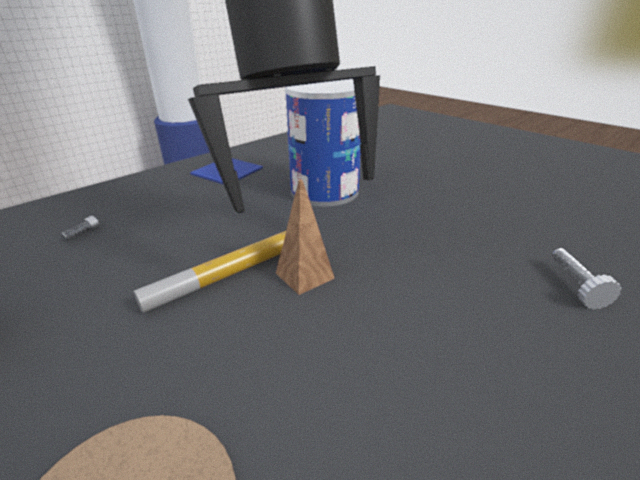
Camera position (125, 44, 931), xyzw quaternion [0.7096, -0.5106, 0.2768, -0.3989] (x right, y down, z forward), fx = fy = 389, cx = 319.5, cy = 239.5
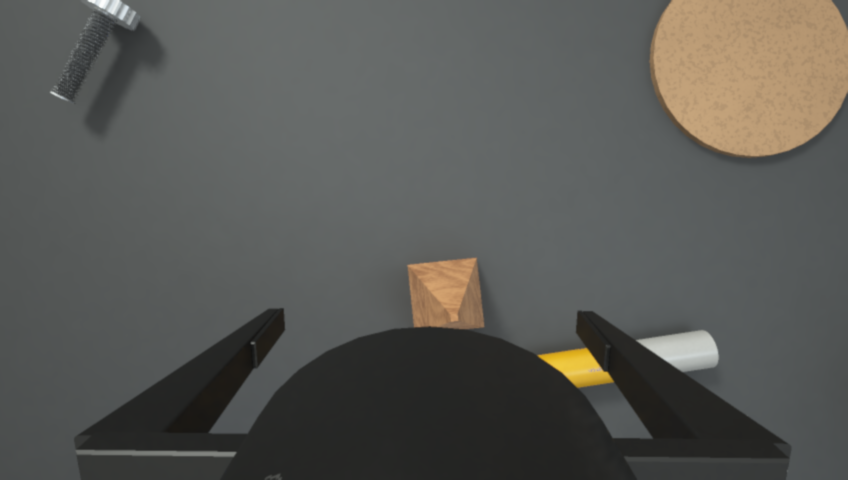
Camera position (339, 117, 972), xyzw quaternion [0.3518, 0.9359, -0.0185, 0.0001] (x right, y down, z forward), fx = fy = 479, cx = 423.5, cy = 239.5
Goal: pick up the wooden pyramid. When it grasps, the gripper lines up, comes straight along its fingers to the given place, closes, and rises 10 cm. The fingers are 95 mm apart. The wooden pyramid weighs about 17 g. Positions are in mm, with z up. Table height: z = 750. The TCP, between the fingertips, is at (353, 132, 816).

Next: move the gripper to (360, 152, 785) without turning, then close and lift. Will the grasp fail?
Yes

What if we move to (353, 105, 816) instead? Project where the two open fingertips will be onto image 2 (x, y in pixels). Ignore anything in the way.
(232, 257) and (521, 259)
